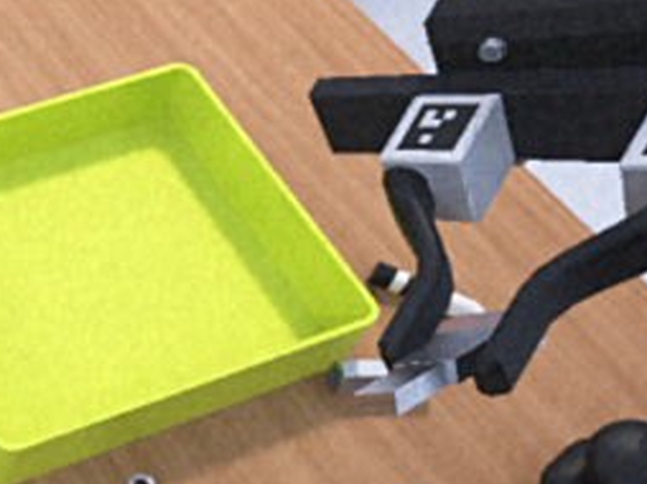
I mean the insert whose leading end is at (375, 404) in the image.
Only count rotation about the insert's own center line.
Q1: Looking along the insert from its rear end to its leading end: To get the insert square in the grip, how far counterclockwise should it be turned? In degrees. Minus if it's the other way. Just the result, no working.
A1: 17.1
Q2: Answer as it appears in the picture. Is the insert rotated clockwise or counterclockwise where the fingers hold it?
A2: Counterclockwise
